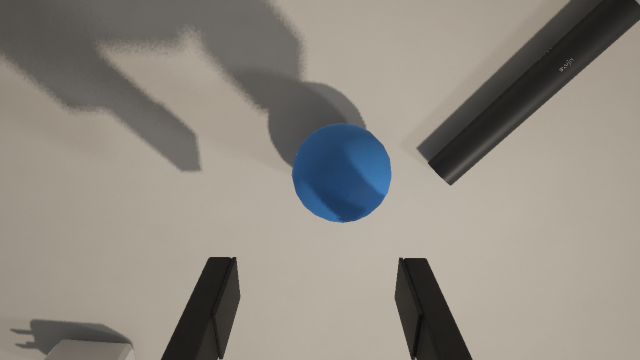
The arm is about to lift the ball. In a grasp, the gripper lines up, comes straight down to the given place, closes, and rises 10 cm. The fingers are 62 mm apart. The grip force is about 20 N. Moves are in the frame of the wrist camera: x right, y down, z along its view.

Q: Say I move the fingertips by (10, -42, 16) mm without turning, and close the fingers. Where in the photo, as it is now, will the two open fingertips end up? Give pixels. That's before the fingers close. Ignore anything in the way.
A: (270, 170) and (412, 171)

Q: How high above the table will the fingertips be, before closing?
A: 26 mm

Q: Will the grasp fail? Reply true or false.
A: false
